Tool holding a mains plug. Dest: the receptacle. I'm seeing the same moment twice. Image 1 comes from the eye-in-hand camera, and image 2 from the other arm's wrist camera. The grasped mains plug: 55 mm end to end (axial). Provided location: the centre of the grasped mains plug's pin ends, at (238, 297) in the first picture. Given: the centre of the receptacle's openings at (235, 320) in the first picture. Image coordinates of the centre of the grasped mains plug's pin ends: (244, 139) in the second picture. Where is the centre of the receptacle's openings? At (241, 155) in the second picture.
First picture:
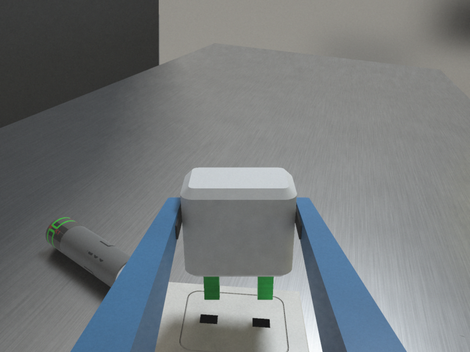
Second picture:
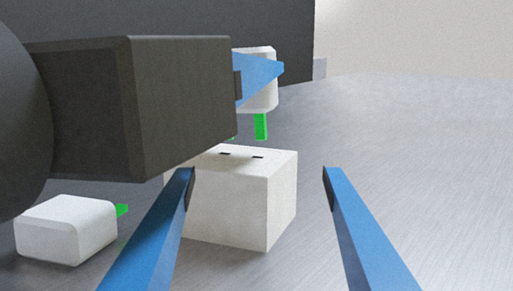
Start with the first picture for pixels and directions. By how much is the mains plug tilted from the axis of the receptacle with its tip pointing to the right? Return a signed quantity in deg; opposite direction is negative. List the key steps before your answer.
Tip at (238, 297)
50 mm back along its center line: (238, 190)
If it were straight, that would be at (249, 191)
The difference has a component of 10.6 px to the left
At about 2.71 px/mm, that's 10.6 / 2.71 = 3.9 mm
Its upper end leans asin(3.9 / 50) = 4° that way, so its tip points to the right
Final answer: 4
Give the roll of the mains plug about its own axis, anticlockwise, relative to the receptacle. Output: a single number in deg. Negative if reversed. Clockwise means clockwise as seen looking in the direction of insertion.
1
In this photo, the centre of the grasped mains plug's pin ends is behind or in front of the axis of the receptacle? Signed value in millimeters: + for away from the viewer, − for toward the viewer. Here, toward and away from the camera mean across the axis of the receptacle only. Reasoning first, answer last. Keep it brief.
The first picture: tip at (238, 297), receptacle at (235, 320)
The second picture: tip at (244, 139), receptacle at (241, 155)
Let g be the gap along the axis, d the offset away from the first picture's camera, and s the offset to the right in the first picture
s ≈ 0.5 mm
In the first picture it looks 9.4 mm out along the axis: 0.72 g + 0.69 d = 9.4
In the second picture it looks 9.6 mm out along the axis: 0.96 g + 0.24 d - 0.12 s = 9.6
Solving: g = 9.0 mm, d = 4.2 mm
Final answer: 4.2
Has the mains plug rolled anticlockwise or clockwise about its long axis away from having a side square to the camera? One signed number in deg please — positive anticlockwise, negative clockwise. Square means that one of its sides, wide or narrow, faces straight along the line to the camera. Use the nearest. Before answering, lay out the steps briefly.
Across its tip, its midline runs from (204, 297) to (272, 297)
Square to the camera, that would run from (204, 297) to (272, 297)
So it's rolled about 0°
Final answer: 0
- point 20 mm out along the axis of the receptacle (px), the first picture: (238, 282)
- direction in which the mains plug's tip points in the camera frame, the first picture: [0.00, 0.91, 0.41]
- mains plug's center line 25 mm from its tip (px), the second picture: (241, 99)
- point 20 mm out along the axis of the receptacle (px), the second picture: (240, 123)
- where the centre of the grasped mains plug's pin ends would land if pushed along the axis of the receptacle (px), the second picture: (244, 153)
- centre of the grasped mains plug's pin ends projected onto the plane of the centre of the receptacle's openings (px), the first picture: (236, 313)
